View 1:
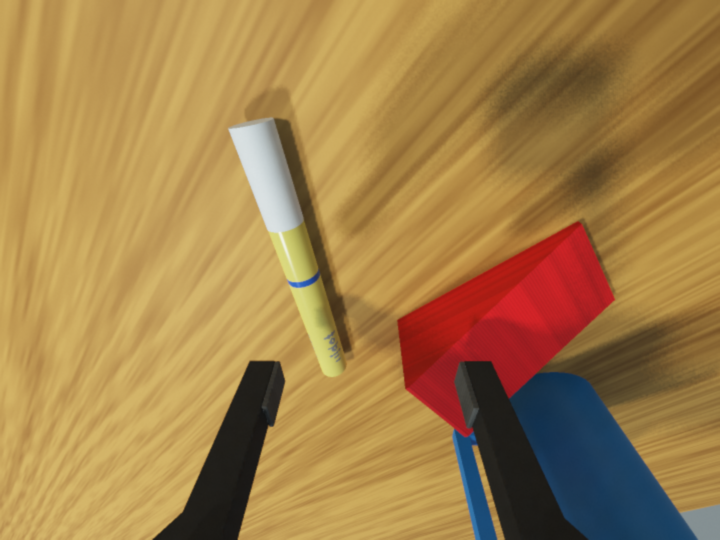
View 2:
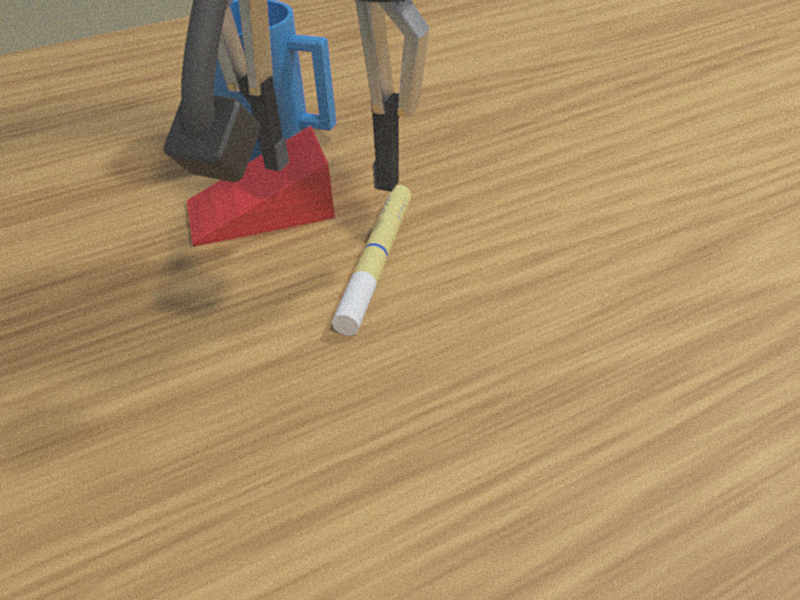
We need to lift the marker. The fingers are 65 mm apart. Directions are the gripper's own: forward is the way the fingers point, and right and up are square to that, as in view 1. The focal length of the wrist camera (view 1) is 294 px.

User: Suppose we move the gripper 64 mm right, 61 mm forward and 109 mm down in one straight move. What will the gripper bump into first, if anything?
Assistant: The wedge

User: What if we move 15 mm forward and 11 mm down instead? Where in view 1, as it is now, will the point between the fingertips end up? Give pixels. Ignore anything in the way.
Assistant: [368, 356]

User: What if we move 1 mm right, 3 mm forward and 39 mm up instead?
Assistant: [371, 283]

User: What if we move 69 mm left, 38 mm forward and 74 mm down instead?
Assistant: [259, 391]

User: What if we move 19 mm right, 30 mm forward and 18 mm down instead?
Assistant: [408, 341]

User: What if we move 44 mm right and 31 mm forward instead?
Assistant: [464, 312]

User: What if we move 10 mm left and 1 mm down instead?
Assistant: [342, 372]
